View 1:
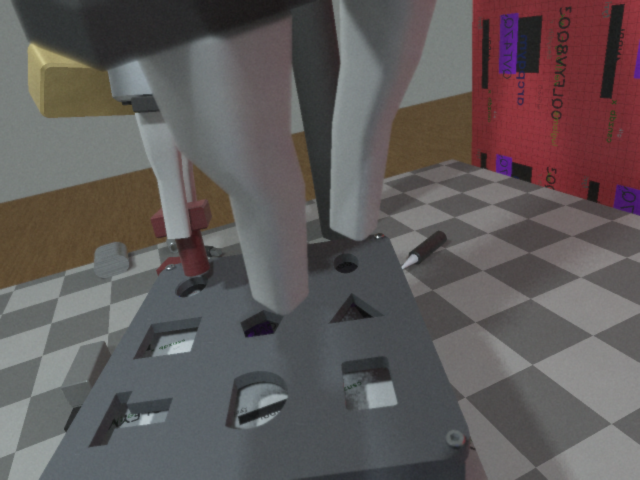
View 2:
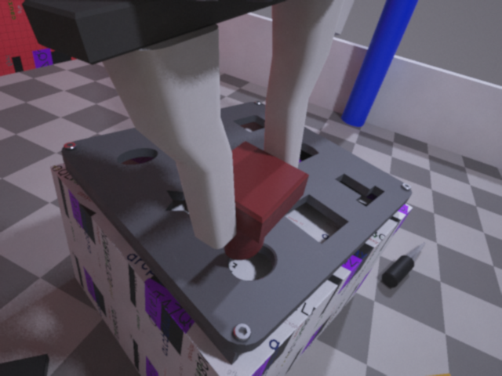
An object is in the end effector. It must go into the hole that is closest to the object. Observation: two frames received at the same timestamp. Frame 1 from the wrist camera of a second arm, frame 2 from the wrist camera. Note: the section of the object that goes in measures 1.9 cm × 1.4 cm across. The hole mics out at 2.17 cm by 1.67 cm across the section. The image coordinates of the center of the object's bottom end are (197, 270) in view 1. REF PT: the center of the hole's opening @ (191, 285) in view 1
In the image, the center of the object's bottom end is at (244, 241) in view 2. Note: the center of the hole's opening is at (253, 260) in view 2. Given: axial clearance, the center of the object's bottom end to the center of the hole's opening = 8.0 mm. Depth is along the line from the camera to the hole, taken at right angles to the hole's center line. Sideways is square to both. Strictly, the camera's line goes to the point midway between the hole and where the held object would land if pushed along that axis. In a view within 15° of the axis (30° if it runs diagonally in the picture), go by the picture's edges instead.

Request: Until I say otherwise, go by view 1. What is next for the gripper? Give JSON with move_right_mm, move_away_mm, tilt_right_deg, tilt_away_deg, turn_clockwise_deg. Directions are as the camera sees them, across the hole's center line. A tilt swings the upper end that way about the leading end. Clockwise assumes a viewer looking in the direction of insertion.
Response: {"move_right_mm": -5.4, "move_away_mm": -0.3, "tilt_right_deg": -2, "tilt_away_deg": -9, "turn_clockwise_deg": 9}
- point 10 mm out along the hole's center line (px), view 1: (186, 270)
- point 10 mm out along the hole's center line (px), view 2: (258, 243)
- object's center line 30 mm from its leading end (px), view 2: (251, 188)
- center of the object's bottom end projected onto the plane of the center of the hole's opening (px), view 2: (240, 254)
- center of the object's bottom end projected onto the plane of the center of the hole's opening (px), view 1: (201, 282)
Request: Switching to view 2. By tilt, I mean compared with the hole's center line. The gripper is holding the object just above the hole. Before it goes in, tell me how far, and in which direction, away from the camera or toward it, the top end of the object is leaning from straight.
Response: 9 degrees, toward the camera
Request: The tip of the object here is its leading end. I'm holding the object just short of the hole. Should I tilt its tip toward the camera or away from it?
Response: Toward the camera.
